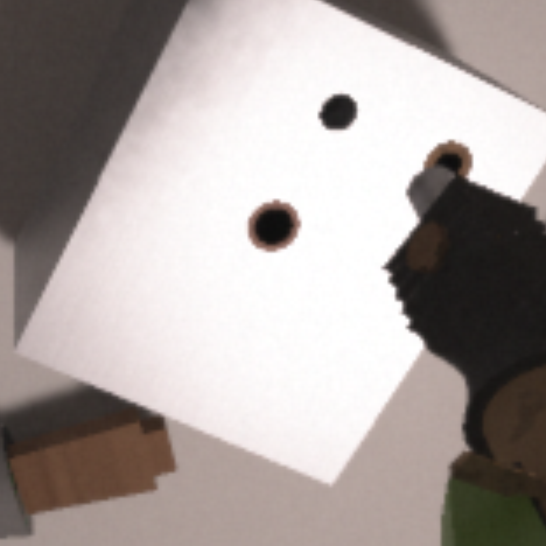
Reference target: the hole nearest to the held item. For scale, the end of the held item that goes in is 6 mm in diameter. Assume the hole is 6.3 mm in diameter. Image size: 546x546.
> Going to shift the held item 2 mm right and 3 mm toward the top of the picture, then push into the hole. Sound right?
No. That move goes the wrong way. Swing the held item's rear end 2.1° left and 15.8° toward the top of the picture, pivoting on its tip. Move the held item 2 mm right and 3 mm toward the bottom of the picture. Then guide it straight in.

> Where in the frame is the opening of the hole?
(338,112)

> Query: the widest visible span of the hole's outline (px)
41 px

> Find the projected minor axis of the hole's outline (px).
36 px

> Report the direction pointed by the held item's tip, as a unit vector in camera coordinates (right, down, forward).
[-0.02, -0.68, 0.73]

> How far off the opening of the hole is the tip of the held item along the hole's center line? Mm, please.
55 mm

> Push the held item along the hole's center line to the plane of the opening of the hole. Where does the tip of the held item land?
(328,91)
